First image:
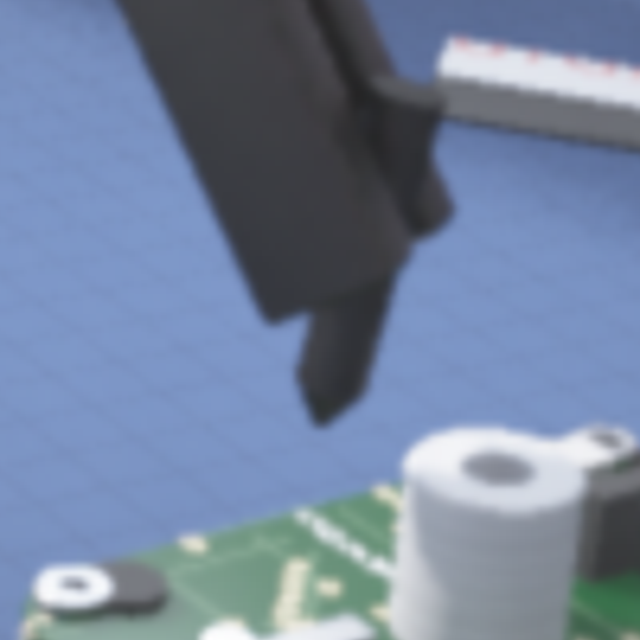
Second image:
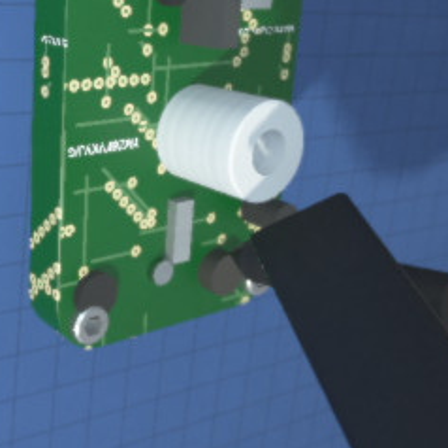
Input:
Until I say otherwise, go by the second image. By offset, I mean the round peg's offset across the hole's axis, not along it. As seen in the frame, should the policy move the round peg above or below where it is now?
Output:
Above
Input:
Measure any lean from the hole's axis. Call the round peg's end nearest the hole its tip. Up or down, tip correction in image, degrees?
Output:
Up 9°
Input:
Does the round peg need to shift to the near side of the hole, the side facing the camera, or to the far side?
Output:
far
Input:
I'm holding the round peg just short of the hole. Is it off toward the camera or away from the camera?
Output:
It's off toward the camera.
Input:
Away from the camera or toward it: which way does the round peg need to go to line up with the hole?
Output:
away
